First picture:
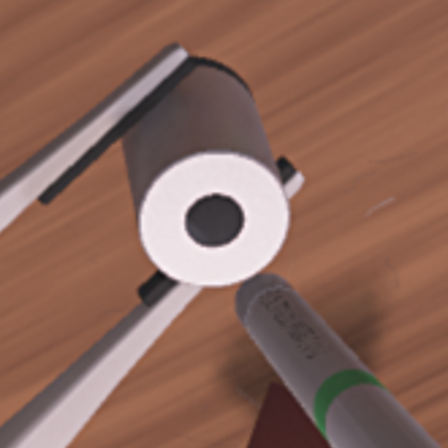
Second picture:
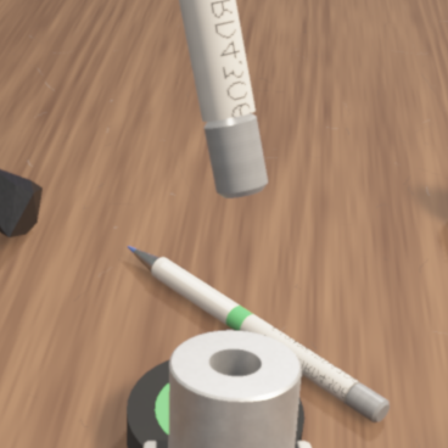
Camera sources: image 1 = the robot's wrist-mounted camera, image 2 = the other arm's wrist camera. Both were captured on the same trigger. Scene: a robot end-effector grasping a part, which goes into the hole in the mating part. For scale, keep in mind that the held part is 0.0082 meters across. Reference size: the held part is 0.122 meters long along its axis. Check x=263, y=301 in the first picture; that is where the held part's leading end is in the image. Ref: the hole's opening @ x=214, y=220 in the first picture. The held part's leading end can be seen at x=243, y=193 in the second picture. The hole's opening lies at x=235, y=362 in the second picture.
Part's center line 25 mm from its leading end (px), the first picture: x=296, y=341
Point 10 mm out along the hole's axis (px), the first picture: x=223, y=252
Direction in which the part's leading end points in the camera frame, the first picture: [-0.19, -0.15, 0.97]
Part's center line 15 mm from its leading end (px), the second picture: x=225, y=97
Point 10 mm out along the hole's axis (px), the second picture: x=237, y=310
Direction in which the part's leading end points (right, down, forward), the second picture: [0.21, 0.94, 0.28]
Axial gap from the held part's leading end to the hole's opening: 28.8 mm
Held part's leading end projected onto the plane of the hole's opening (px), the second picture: x=235, y=350
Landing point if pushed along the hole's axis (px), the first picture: x=235, y=205

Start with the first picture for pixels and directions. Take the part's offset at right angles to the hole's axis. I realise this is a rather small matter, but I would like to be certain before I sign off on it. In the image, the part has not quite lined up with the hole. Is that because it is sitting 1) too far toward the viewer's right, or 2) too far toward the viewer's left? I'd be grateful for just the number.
1

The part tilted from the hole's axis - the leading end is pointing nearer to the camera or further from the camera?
Further

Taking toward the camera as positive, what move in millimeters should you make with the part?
-1.4 mm

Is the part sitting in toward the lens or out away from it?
in

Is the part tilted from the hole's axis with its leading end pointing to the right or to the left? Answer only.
Left
